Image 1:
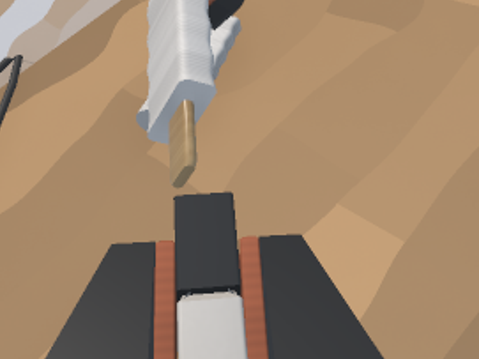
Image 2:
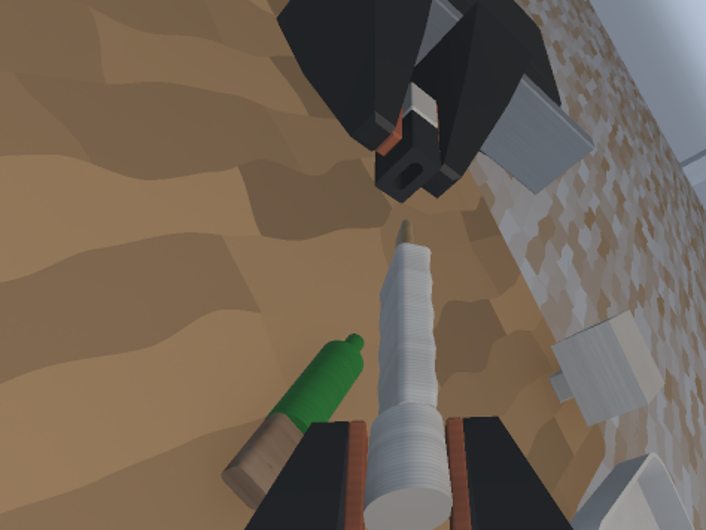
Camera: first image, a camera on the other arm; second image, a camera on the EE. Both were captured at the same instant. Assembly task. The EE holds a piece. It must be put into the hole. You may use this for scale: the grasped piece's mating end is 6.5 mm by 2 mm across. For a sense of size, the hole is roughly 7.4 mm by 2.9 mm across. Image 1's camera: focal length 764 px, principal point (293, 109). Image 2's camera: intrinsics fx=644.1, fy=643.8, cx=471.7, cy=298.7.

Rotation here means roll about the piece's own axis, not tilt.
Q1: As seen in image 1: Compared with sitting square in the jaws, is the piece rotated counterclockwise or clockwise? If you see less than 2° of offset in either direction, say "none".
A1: Counterclockwise
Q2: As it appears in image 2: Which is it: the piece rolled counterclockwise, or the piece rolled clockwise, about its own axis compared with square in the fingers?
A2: Clockwise
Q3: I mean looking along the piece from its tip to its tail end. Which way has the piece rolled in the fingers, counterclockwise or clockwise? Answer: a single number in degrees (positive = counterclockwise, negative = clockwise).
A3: 15.9
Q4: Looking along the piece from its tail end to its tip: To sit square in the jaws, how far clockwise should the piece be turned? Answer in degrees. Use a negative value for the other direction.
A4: -15.9
